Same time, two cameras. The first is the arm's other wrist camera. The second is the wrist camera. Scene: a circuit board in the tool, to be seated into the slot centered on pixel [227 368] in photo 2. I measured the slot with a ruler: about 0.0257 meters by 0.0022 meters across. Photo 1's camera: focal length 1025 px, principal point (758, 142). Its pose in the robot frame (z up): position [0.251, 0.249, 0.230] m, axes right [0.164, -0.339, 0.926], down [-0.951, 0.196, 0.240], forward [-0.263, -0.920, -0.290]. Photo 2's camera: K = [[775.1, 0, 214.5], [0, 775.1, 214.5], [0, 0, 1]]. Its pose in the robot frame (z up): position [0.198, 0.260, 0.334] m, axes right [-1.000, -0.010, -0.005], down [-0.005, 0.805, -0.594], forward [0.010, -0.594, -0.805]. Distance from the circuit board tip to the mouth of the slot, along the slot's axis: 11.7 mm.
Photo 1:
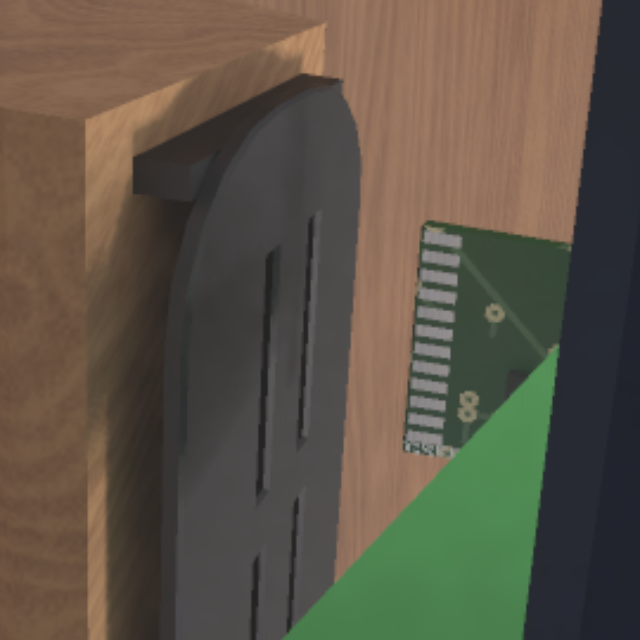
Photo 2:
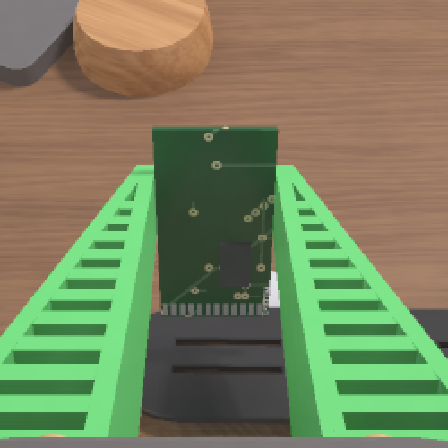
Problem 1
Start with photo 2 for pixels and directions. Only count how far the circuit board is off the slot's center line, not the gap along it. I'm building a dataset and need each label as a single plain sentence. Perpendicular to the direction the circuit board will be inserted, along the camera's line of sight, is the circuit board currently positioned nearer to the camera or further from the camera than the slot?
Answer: It is positioned further from the camera.
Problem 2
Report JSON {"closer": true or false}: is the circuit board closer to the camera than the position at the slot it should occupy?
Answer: {"closer": false}
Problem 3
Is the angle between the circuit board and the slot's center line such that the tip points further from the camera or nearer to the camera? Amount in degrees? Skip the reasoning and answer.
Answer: 2 deg further
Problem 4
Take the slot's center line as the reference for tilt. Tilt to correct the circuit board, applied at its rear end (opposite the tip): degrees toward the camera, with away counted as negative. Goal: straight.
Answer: -2°
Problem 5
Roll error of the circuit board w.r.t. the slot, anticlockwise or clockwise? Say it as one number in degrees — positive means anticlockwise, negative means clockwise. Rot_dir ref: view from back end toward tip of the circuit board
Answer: 1
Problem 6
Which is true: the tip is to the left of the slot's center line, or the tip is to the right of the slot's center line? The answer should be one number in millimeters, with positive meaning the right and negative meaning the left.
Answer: -3
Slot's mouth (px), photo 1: (267, 379)
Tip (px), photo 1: (413, 338)
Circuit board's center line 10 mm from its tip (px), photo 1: (512, 354)
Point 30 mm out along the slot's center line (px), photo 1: (584, 422)
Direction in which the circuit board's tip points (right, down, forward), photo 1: [-0.99, -0.17, -0.03]
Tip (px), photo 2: (214, 314)
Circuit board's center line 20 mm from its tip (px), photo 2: (214, 246)
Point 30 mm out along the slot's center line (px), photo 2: (228, 266)
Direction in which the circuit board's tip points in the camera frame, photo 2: [0.00, 0.83, 0.56]
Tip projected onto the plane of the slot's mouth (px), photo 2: (214, 351)
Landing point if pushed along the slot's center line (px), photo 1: (294, 321)
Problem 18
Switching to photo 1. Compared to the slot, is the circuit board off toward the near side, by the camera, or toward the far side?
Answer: Toward the far side, 3 mm.
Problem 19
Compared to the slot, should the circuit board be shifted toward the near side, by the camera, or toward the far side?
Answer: Toward the near side, 3 mm.
